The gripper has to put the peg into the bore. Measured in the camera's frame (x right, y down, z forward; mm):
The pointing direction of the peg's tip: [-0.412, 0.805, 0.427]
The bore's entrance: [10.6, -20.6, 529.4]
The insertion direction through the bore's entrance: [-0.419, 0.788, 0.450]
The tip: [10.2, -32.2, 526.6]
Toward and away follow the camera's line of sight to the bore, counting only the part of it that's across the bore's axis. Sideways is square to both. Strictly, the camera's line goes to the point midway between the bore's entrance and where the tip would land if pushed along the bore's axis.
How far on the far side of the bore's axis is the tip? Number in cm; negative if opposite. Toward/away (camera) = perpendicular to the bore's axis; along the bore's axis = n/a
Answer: +0.20
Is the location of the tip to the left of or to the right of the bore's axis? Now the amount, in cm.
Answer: 0.58 cm left
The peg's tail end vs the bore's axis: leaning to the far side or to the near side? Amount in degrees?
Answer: 1.5° to the far side
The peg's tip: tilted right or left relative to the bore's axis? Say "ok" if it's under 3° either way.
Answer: ok
